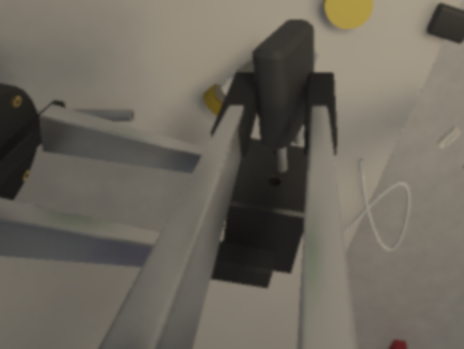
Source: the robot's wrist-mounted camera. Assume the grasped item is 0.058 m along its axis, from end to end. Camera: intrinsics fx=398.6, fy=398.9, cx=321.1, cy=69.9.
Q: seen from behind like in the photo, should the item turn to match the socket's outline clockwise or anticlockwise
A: anticlockwise
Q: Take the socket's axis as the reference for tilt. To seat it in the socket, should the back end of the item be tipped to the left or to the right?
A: right
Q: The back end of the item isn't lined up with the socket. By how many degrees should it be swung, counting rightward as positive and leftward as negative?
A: +12°
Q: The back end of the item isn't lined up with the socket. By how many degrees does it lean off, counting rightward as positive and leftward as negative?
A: -12°
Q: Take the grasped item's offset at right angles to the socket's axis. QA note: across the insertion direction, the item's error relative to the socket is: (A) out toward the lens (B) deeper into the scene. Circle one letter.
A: B
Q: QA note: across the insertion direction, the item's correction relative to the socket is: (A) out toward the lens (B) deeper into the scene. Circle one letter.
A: A
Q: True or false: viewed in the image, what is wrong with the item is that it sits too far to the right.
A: True
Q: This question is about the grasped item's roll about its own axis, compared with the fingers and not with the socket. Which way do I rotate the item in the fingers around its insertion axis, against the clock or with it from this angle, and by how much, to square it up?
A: Against the clock, 18°
